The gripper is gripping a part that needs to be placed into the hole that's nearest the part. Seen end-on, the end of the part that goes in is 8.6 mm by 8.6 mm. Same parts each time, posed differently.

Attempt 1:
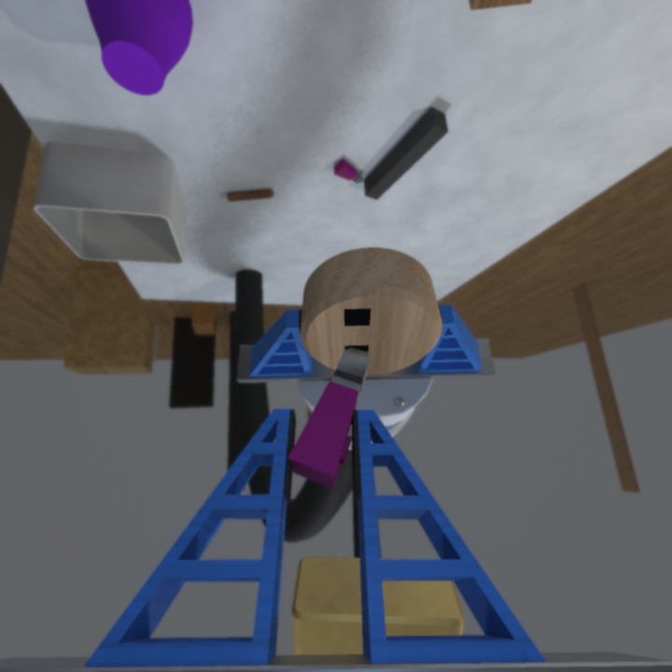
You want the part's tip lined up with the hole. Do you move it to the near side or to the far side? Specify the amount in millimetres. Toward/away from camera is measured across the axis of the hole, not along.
4.3 mm to the near side

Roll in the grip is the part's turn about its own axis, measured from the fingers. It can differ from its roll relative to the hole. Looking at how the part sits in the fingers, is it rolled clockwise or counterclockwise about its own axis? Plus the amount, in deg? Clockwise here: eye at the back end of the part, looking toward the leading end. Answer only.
1 degree counterclockwise

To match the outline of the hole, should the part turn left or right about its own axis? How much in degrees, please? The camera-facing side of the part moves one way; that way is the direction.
4 degrees left
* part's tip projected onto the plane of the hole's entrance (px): [357, 325]
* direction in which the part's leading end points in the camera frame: [0.35, -0.78, 0.51]

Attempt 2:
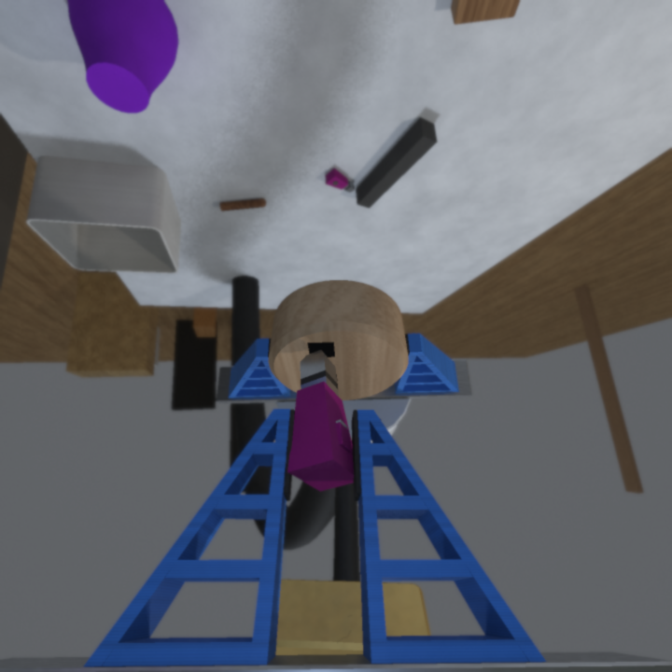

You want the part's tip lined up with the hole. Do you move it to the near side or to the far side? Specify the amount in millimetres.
0.2 mm to the far side

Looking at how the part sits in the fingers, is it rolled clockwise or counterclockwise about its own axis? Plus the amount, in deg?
28 degrees counterclockwise

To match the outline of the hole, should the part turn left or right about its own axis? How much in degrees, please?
23 degrees right
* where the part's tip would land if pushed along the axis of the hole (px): [317, 349]
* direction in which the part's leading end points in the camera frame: [-0.09, -0.74, 0.66]

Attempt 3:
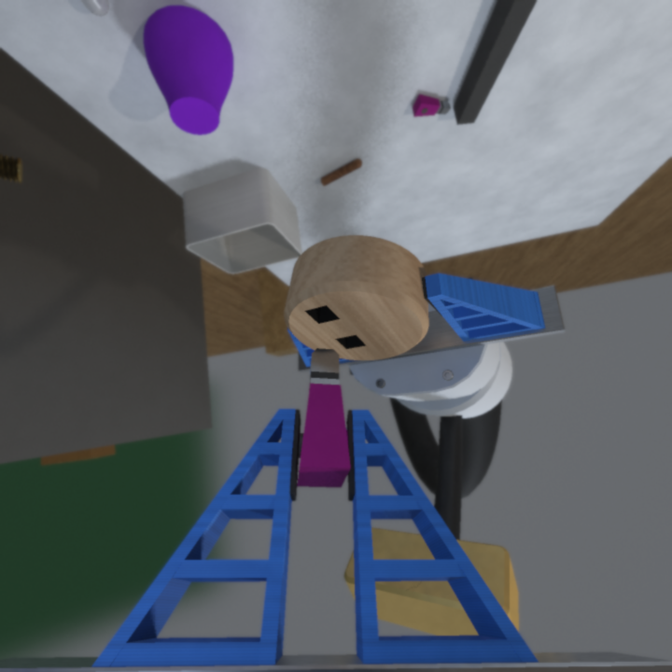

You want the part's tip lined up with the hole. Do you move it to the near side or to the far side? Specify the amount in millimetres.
3.9 mm to the near side

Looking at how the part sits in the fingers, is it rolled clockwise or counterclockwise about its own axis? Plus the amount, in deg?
5 degrees clockwise
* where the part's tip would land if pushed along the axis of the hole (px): [328, 321]
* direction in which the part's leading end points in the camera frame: [0.00, -0.79, 0.61]

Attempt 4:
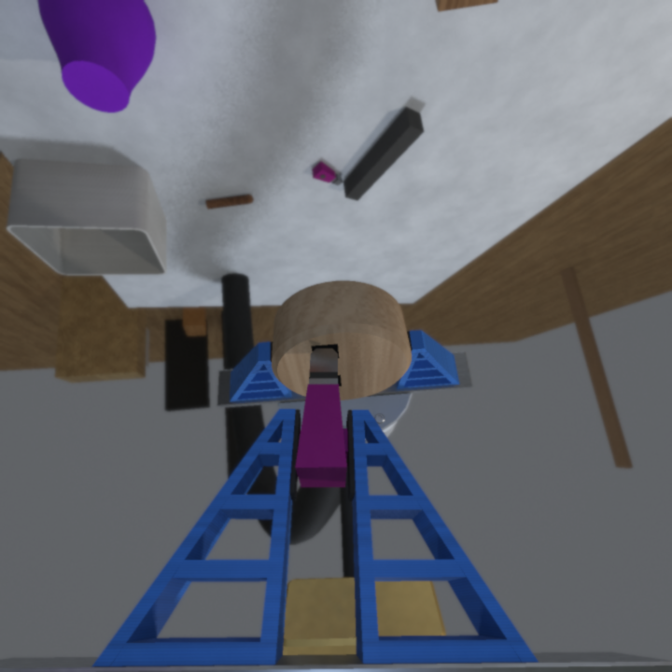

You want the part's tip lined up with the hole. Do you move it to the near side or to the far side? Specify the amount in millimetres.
1.8 mm to the far side

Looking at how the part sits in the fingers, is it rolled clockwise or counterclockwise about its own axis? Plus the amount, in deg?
2 degrees counterclockwise

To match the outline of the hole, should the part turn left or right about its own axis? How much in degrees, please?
3 degrees left
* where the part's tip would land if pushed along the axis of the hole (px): [324, 349]
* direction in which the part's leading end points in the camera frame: [0.00, -0.79, 0.61]

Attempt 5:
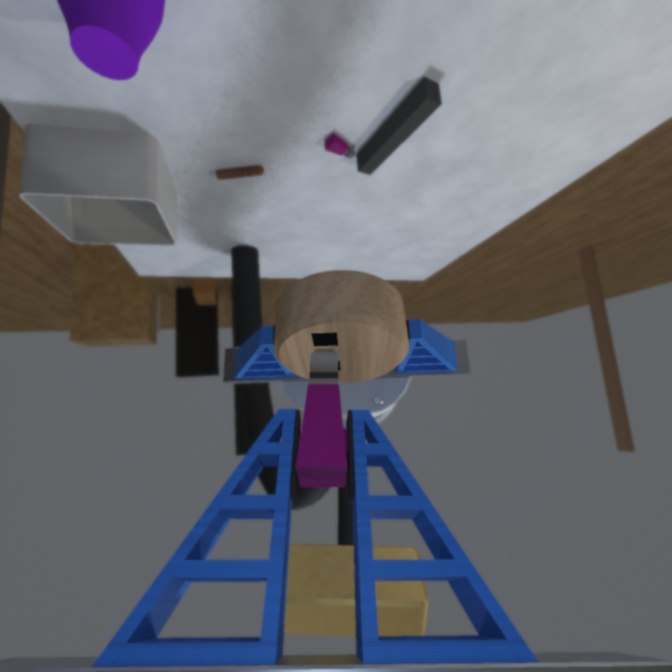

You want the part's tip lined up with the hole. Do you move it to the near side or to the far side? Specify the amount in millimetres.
3.6 mm to the far side

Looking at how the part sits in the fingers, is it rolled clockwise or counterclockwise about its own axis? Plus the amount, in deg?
1 degree counterclockwise

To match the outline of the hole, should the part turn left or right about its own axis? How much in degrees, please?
4 degrees left
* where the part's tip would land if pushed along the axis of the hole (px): [324, 334]
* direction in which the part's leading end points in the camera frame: [0.00, -0.79, 0.61]

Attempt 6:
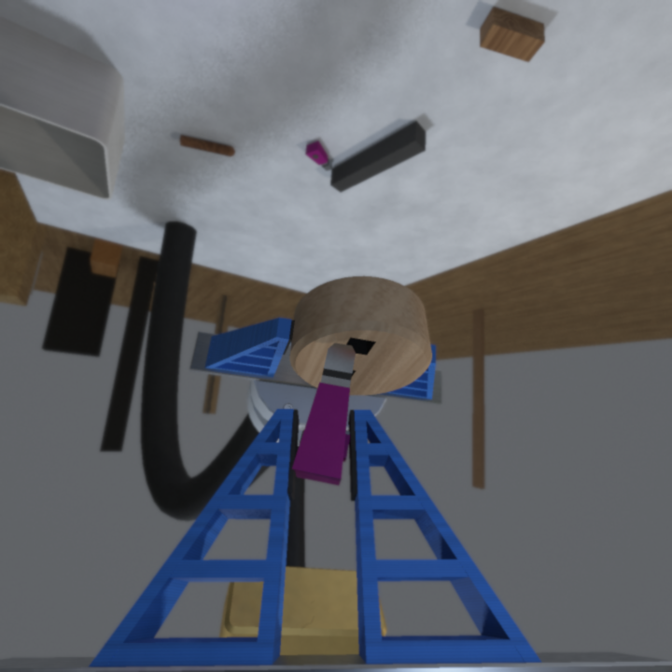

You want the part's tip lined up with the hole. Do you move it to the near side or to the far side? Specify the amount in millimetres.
2.8 mm to the far side

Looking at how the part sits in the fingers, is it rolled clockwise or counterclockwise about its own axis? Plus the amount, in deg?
1 degree counterclockwise

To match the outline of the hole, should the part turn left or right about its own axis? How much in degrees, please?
14 degrees right
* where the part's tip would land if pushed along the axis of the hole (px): [343, 342]
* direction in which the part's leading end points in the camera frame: [0.18, -0.86, 0.47]
